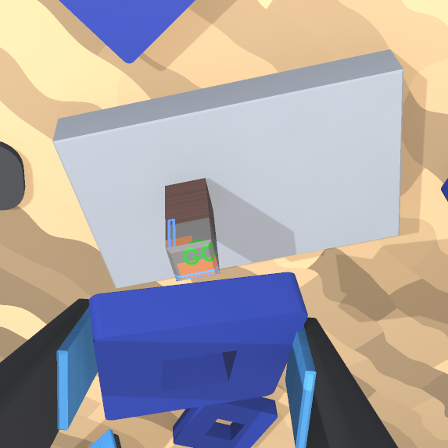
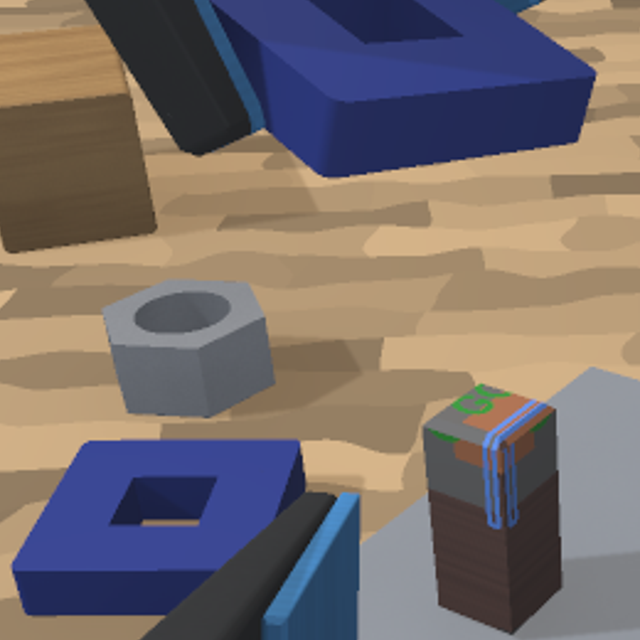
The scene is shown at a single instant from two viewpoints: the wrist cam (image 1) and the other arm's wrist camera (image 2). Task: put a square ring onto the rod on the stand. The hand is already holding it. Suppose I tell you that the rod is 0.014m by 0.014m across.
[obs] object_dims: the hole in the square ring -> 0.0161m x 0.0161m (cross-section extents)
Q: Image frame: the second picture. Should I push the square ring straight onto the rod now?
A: Not yet. Tilt the square ring's tail end 15° left and 6° away from the camera, pivoting on its leading end. Turn it 15° counterclockwise, as seen from its tail end. Shift the square ring 0.013 m right and 0.012 m toward the camera. Then push it straight on.
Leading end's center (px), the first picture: [189, 332]
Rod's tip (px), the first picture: [193, 263]
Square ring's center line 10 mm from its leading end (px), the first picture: [197, 371]
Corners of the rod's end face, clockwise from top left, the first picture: [170, 253], [208, 246], [215, 273], [179, 280]
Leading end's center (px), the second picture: [366, 84]
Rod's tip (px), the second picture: [488, 409]
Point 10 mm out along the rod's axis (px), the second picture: [484, 348]
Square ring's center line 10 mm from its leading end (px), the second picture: [379, 12]
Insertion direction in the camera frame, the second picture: [0.01, 0.84, 0.55]
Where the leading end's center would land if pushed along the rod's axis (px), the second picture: [397, 375]
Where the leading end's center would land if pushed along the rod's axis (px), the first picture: [184, 216]
